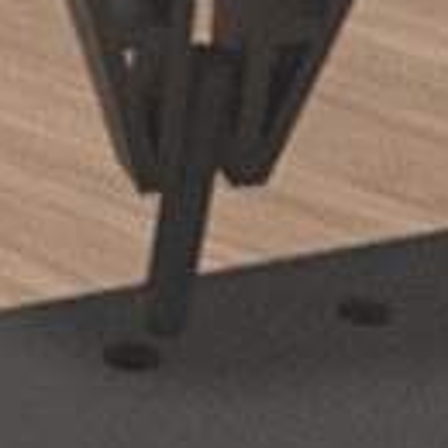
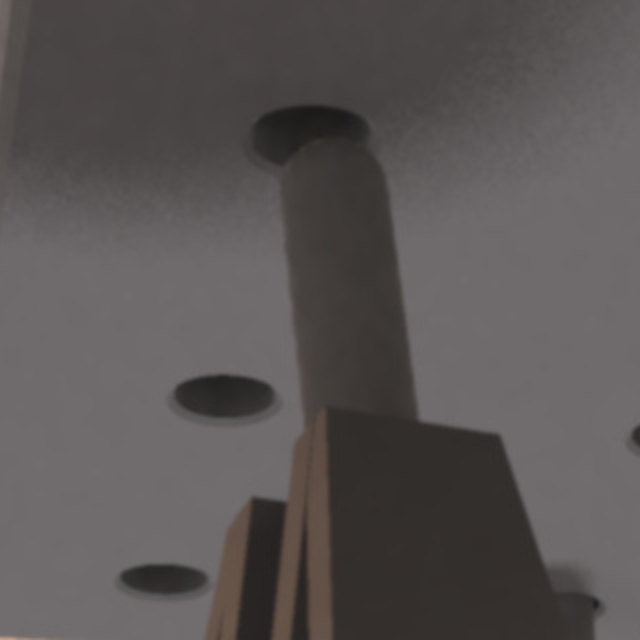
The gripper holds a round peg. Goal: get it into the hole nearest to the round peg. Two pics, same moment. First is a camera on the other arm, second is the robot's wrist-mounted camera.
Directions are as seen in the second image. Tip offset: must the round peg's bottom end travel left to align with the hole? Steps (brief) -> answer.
Tip at x=328, y=149, hole at x=311, y=144
Gap along the axis ≈ 2.4 mm
Pushed straight in, it lands at x=328, y=110
Its miss has a component of 17.2 px right
Scale that way ≈ 18.94 px/mm
Offset = 17.2 / 18.94 = 0.9 mm
So: Yes
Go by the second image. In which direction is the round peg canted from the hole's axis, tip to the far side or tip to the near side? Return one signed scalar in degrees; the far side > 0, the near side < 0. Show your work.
If it were straight, the round peg would be seen about 57° from end-on
It's seen about 55° from end-on
Its back end leans 57 - 55 = 2° to the near side, so its tip points to the far side
So: 2
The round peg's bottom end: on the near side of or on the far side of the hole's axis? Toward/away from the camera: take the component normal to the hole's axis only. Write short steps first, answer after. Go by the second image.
The second image: tip at x=328, y=149, hole at x=311, y=144
The first image: tip at x=161, y=333, hole at x=132, y=355
Let g be the gap along the axis, d the offset away from the second image's camera, and s the offset to the right in the second image
s ≈ 0.9 mm
In the second image it looks 0.3 mm out along the axis: 0.84 g + 0.54 d = 0.3
In the first image it looks 2.7 mm out along the axis: 0.87 g - 0.3 d - 0.38 s = 2.7
Solving: g = 2.4 mm, d = -3.2 mm
So: Near side
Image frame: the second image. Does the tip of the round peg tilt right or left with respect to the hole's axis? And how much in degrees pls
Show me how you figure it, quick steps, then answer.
Tip at x=328, y=149
10 mm back along its center line: x=348, y=312
If it were straight, that would be at x=329, y=318
The difference has a component of 18.8 px right
At about 20.02 px/mm, that's 18.8 / 20.02 = 0.9 mm
Its back end leans asin(0.9 / 10) = 5° that way, so its tip points left
So: Left, 5 degrees
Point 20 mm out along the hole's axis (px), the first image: x=142, y=195
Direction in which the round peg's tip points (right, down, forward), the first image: [-0.17, 0.83, 0.54]
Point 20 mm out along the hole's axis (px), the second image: x=311, y=483
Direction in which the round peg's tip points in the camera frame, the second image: [-0.10, -0.87, 0.48]
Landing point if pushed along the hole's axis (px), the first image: x=160, y=352
